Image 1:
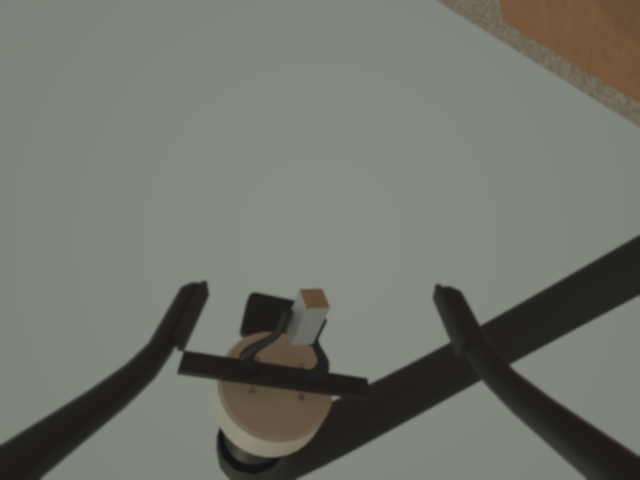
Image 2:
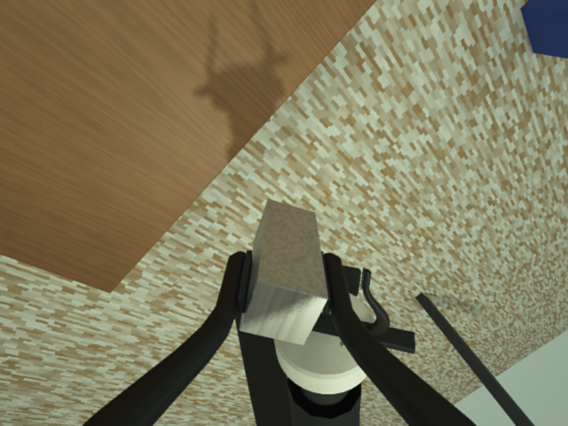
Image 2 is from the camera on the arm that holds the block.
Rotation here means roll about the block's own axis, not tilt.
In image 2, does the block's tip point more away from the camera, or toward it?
away
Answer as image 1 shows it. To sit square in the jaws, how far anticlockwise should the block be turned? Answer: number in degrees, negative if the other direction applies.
-17
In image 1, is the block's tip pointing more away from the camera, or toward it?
toward
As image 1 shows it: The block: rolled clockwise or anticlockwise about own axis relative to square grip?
anticlockwise
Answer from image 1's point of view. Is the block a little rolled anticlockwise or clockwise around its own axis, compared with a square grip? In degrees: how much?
17° anticlockwise
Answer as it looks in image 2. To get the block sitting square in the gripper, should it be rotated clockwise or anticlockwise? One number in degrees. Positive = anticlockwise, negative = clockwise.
+17
